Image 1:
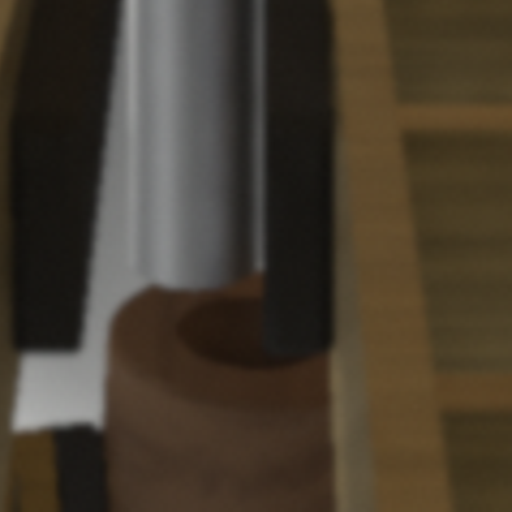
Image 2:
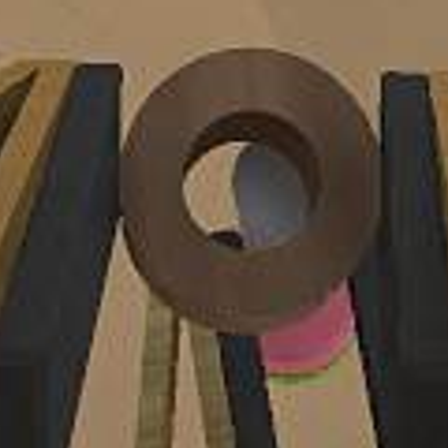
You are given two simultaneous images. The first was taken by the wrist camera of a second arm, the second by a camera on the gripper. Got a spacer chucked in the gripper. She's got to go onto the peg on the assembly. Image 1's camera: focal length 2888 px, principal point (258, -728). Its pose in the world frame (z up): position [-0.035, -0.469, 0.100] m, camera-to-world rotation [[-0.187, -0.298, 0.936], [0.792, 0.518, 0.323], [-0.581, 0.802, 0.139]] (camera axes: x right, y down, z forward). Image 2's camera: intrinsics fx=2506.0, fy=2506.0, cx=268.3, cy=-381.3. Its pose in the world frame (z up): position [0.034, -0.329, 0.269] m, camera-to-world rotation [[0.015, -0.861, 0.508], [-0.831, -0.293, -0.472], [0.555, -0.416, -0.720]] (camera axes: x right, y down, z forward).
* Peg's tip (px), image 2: (286, 181)
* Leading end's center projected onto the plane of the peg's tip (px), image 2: (244, 212)
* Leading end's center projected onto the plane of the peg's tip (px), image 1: (251, 271)
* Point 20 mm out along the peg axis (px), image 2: (285, 129)
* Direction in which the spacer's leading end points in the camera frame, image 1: [0.06, -0.99, -0.12]
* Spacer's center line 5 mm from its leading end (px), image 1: (245, 434)
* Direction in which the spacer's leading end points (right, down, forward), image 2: [-0.05, 0.35, 0.93]
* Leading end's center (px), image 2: (243, 206)
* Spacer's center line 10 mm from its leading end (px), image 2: (251, 180)
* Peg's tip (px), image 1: (196, 258)
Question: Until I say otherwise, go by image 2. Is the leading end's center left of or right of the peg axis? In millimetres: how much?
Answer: Left, 2 mm
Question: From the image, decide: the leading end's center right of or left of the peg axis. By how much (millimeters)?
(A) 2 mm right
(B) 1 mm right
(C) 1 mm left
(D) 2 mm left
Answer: D
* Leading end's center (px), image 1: (251, 332)
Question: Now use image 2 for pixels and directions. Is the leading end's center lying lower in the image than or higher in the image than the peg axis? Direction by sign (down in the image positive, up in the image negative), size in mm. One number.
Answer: 2
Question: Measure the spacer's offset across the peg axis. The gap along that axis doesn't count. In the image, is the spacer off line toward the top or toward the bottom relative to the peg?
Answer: Toward the bottom
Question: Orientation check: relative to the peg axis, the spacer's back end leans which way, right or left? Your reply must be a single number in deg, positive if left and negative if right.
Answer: -3.4
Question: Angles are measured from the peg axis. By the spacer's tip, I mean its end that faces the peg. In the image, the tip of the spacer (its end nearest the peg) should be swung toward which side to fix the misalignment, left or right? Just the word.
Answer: right
